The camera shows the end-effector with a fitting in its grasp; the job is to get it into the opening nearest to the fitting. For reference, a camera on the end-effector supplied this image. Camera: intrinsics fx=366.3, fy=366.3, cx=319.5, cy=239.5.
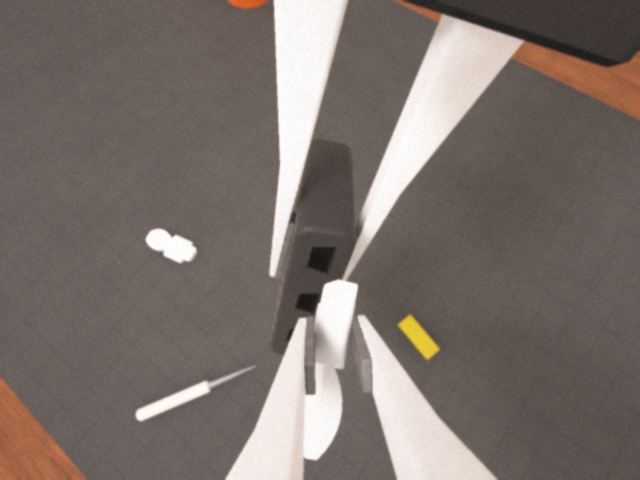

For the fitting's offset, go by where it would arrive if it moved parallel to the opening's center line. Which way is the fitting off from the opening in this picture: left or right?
right

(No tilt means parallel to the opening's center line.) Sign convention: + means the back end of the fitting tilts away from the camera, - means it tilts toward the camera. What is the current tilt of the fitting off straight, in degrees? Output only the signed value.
+24

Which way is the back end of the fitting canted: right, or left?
It's canted left.

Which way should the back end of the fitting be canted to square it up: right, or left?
It should be canted right.

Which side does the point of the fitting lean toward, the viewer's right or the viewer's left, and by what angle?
The viewer's right, 10°
